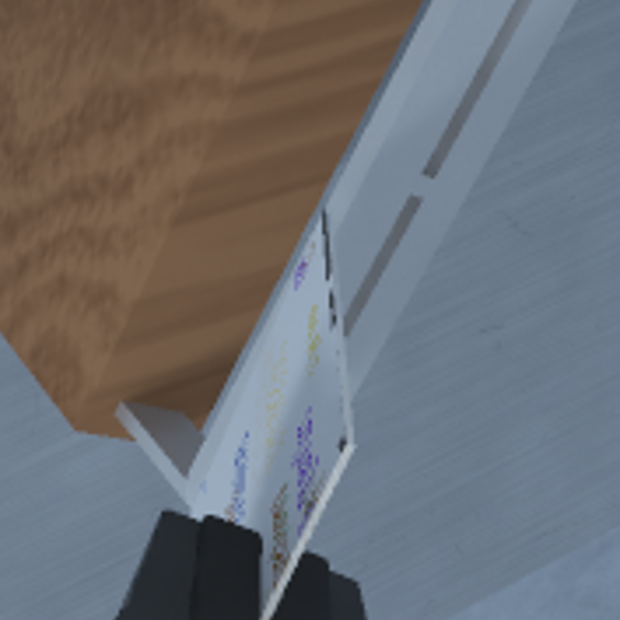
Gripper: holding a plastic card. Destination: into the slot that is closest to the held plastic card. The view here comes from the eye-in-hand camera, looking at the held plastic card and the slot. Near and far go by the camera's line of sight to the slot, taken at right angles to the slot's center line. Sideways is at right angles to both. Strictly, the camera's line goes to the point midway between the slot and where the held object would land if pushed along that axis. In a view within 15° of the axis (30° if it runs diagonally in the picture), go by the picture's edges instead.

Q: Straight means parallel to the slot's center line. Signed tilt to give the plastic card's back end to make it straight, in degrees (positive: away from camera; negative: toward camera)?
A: +31°

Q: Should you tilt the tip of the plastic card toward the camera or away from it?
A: toward

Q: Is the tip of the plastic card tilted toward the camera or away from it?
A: away

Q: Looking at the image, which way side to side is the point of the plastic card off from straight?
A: Right

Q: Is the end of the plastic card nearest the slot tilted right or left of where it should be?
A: right

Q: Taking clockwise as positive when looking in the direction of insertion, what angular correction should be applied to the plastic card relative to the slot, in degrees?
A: 4°

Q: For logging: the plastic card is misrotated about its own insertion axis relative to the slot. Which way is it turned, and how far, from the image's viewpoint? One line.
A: counterclockwise 4 degrees

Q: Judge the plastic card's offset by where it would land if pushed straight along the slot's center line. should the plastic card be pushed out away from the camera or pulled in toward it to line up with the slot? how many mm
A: pushed out away from the camera, 15.3 mm

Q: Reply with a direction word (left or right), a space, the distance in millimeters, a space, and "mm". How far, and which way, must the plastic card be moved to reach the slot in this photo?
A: right 10.4 mm
